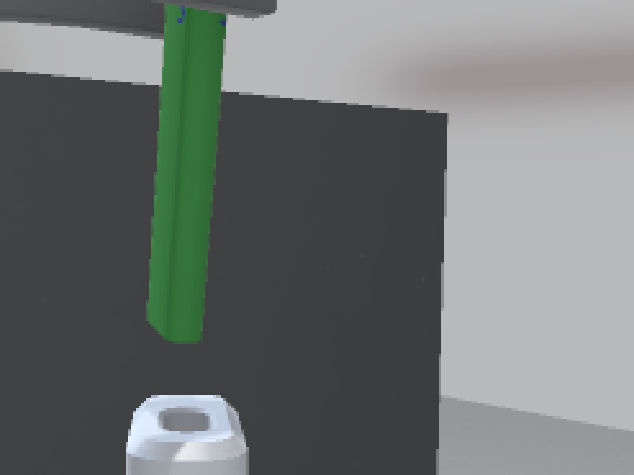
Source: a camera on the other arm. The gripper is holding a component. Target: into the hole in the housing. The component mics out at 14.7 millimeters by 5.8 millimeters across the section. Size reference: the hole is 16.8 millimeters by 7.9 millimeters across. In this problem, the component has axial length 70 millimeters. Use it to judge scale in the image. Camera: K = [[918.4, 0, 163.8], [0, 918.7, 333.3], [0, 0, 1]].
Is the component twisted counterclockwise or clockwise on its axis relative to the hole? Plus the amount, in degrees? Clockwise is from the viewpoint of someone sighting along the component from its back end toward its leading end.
18° counterclockwise
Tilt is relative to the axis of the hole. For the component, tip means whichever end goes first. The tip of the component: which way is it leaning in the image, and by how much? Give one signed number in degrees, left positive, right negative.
4°
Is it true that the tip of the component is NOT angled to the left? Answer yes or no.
no
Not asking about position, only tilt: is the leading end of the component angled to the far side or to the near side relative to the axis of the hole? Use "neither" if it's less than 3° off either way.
far side
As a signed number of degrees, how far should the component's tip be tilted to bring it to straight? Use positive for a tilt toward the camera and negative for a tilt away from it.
+10°
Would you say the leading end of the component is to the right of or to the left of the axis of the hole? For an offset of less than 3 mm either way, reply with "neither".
neither
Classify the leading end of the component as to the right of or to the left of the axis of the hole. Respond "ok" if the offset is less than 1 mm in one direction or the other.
left
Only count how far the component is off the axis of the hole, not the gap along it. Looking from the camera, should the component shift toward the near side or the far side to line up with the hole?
Far side
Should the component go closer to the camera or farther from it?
Farther
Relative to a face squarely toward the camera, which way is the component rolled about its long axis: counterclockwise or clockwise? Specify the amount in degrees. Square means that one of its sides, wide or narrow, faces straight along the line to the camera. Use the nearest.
18° counterclockwise
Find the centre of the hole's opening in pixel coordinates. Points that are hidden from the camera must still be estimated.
(187, 418)
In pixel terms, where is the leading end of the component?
(173, 328)
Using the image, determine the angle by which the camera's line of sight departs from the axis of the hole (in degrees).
77
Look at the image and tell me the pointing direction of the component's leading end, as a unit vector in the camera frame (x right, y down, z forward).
[-0.06, 0.95, 0.30]
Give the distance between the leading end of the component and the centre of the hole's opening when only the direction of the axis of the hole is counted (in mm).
15.0
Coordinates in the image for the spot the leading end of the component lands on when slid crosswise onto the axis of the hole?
(186, 326)
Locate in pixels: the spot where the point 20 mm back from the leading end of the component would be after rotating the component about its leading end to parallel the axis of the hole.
(172, 198)
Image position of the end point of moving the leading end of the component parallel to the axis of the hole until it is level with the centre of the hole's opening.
(174, 423)
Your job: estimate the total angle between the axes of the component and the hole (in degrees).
11
